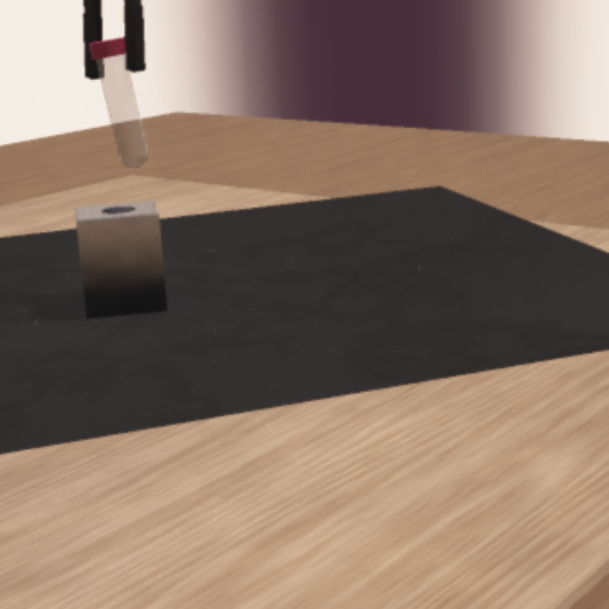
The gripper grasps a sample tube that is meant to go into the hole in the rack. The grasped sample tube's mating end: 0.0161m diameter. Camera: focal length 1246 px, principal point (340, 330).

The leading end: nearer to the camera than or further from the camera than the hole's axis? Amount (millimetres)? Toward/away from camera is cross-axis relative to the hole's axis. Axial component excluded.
Hard to tell from this view: probably between 7.0 mm further and 26.0 mm further. I'd look again from closer, or from another side.
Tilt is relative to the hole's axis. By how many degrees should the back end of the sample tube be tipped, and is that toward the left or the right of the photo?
8°, toward the right.
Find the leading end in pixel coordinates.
(136, 167)
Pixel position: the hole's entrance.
(118, 210)
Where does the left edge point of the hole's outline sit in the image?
(101, 211)
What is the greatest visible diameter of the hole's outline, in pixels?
35
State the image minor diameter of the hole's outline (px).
7
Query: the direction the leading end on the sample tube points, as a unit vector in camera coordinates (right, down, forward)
[0.18, 0.94, 0.28]
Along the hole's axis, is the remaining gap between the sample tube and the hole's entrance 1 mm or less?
No
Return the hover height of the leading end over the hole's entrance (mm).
19.3
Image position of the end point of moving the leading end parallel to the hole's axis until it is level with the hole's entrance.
(140, 202)
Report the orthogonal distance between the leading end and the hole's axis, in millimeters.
20.9
